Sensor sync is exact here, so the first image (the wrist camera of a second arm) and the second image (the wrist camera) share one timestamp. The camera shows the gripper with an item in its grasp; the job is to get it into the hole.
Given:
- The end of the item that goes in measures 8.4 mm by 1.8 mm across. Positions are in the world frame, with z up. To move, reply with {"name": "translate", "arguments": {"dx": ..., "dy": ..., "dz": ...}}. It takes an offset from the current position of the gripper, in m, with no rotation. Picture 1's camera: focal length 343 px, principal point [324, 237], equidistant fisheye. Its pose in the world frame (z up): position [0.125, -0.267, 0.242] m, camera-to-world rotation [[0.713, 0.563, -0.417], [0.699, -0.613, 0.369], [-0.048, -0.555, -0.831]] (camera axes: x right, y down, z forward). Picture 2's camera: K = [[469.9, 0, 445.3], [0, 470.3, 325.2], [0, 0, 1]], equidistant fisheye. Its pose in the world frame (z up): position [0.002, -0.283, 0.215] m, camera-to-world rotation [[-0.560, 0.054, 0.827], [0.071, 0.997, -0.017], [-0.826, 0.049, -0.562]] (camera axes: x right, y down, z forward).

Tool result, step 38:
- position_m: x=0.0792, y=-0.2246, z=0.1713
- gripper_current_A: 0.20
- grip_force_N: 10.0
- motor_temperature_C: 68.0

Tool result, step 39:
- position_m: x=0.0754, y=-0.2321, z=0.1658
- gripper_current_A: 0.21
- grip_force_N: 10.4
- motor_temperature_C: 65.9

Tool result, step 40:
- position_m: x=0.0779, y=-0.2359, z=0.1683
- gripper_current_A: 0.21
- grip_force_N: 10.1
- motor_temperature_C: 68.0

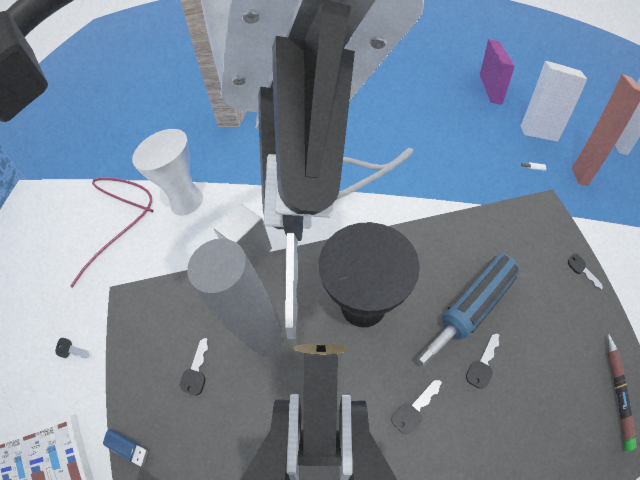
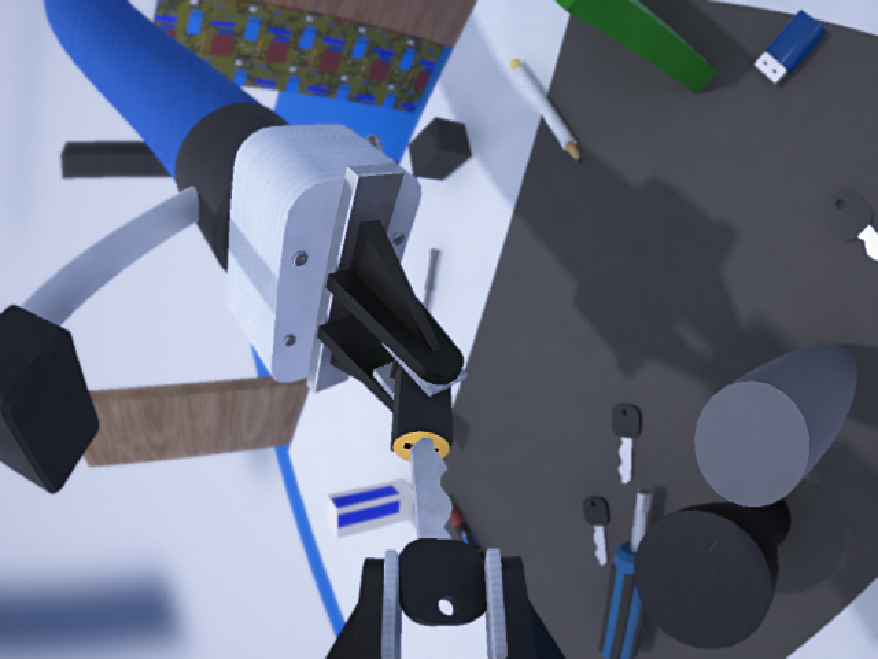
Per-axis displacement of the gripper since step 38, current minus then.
x=-0.0013, y=-0.0113, z=-0.0030

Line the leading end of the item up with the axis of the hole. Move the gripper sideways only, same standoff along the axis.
{"name": "translate", "arguments": {"dx": 0.0052, "dy": 0.0054, "dz": -0.0011}}
